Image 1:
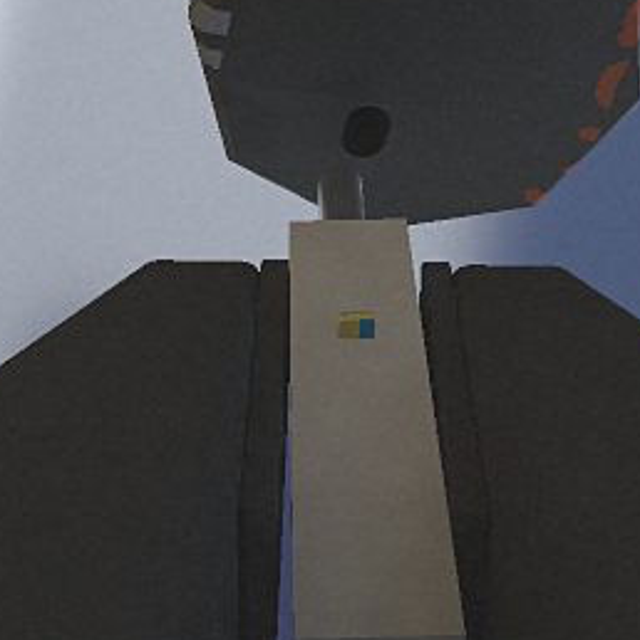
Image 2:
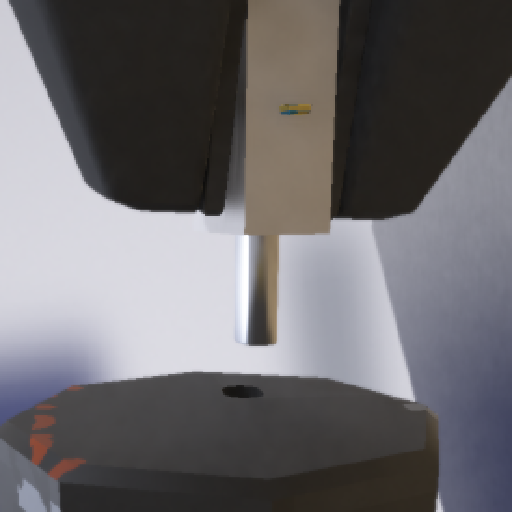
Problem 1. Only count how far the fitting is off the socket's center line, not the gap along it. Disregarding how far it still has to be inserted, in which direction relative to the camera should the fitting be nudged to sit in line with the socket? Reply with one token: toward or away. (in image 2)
toward
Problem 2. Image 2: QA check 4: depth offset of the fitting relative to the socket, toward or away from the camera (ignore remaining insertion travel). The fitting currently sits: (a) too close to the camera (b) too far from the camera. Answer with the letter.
b
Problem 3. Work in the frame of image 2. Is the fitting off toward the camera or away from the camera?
away from the camera
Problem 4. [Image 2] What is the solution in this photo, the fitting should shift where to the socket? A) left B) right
A
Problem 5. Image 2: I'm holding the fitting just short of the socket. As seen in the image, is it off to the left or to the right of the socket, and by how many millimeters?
To the right, 1.1 mm
